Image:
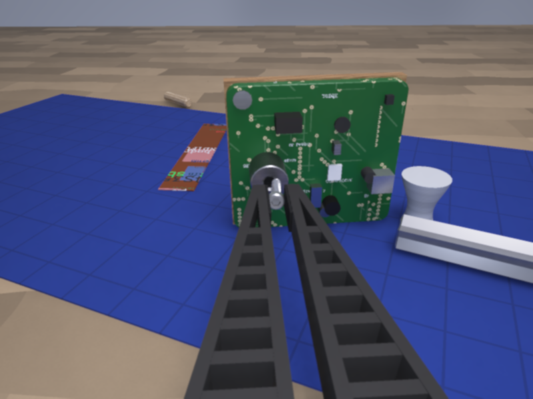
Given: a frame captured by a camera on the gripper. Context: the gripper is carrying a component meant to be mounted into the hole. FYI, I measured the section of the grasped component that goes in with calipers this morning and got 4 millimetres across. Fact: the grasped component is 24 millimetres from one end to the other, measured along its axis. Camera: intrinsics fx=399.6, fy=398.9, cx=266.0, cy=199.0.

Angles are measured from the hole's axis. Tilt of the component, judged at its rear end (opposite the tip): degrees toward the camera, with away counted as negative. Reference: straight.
11°
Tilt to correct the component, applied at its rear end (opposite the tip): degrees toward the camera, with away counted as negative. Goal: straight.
-11°
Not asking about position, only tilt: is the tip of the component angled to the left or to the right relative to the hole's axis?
Right
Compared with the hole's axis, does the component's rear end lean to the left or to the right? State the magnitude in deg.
4° left
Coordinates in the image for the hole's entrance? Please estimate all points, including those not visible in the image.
(269, 183)
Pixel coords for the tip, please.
(276, 183)
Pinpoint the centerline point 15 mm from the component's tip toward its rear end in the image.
(276, 194)
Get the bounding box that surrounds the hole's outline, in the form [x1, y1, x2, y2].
[263, 177, 275, 188]
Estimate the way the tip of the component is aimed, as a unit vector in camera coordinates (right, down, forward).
[0.03, -0.34, 0.94]
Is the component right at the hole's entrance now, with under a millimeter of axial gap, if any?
Yes
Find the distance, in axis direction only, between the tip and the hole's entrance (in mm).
1
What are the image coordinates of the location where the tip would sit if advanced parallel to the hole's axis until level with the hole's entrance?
(276, 182)
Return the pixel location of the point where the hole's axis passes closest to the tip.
(269, 184)
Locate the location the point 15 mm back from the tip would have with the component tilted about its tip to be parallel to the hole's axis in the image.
(280, 200)
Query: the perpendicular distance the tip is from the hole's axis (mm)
3
